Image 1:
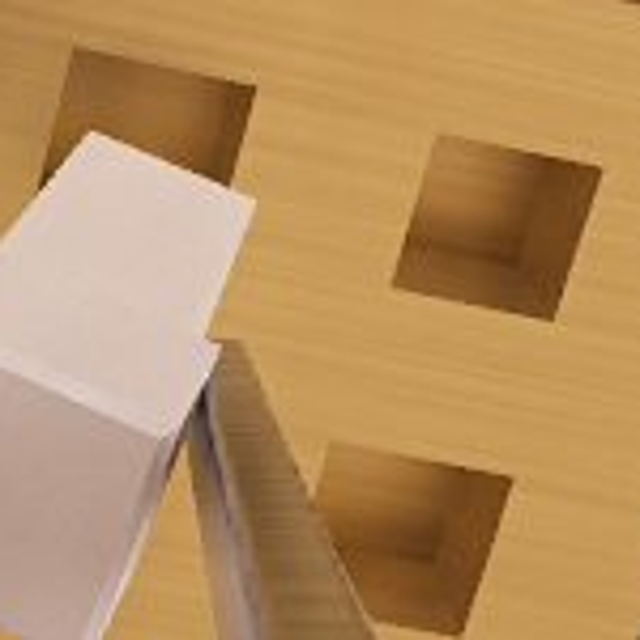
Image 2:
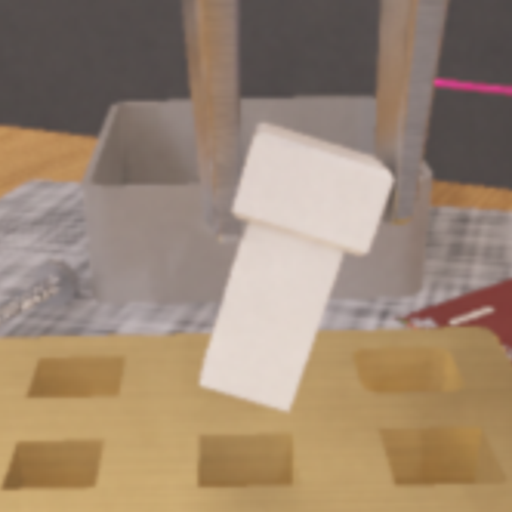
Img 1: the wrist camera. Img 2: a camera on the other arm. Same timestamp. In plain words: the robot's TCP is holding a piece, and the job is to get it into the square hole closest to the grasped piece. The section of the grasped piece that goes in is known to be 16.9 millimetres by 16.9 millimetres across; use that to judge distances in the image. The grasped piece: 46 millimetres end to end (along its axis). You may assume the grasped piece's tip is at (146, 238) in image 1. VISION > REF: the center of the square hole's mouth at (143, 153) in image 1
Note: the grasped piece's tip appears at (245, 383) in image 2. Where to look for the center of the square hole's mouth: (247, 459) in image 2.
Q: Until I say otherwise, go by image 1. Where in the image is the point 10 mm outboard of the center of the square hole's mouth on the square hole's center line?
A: (149, 188)
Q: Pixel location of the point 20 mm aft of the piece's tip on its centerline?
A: (84, 334)
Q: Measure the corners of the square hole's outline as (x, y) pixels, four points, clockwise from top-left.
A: (72, 46), (257, 86), (211, 257), (30, 219)
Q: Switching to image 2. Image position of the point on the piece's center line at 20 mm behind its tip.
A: (277, 284)
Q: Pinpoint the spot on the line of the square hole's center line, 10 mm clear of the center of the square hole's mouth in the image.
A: (247, 414)
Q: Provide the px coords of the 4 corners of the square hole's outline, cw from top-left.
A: (198, 435), (293, 433), (300, 485), (197, 487)
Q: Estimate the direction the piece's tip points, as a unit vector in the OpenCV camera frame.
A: [-0.29, 0.89, 0.36]
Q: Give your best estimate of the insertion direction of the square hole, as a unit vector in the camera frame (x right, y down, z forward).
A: [0.02, 0.87, 0.49]
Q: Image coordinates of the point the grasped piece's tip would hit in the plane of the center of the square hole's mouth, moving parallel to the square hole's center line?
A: (246, 450)
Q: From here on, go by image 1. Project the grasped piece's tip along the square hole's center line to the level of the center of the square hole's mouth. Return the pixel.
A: (136, 183)
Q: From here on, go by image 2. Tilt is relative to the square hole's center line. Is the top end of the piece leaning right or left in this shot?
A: Right.
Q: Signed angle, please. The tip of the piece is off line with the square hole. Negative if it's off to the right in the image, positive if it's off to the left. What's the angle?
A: 18°
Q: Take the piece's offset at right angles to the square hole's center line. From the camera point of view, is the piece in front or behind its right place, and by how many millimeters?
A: Behind, 3.3 mm
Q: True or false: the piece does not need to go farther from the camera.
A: True
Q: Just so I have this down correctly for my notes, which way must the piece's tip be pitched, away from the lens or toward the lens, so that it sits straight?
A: Away
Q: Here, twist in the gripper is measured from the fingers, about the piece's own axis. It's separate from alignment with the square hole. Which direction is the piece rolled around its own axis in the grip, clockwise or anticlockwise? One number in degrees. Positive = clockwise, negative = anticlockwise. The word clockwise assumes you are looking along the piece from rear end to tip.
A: +17
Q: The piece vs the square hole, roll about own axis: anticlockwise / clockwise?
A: Clockwise
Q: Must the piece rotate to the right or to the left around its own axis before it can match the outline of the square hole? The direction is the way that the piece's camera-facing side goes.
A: Right
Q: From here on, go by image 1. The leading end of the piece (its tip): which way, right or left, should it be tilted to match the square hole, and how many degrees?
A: Left, 19°
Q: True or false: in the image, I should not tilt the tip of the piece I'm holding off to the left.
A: False
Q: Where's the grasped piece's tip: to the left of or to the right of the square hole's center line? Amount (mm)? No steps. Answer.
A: 1.2 mm left
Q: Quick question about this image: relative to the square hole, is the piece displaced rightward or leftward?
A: It's displaced leftward.
